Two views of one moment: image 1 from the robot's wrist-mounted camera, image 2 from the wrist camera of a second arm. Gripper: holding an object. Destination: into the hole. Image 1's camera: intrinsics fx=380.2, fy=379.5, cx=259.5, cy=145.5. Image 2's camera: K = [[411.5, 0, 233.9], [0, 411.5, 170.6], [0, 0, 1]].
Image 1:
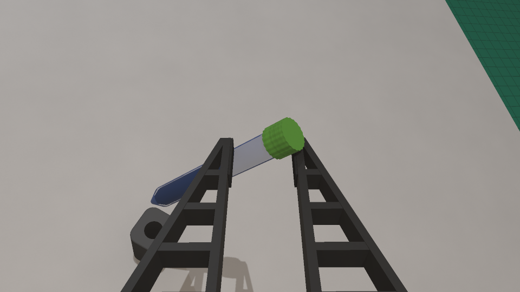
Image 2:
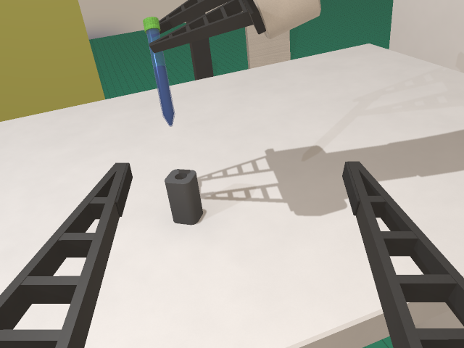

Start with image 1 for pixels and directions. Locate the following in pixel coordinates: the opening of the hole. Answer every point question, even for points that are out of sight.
(153, 230)

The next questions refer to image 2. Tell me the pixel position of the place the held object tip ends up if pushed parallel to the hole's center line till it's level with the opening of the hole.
(180, 176)

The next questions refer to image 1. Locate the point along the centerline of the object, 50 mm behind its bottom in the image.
(224, 167)

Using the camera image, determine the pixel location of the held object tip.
(152, 201)

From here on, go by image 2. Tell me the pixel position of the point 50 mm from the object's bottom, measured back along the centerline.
(158, 63)

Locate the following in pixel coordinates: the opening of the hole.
(180, 176)

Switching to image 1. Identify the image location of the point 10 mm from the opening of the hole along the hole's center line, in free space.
(153, 224)

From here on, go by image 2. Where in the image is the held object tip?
(170, 126)

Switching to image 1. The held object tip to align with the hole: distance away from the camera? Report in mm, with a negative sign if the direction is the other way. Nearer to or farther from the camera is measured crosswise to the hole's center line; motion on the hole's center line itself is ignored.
-0.1

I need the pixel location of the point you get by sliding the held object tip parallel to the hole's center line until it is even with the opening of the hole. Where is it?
(153, 229)

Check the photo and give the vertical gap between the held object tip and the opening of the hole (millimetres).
45.6 mm

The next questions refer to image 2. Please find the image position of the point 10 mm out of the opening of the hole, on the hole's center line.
(178, 165)

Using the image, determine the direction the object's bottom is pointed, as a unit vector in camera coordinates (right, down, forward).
[0.19, 0.98, -0.04]

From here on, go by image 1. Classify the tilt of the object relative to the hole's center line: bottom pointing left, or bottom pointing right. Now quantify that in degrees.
Left, 32.8°

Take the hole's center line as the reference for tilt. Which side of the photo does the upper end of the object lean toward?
The right.
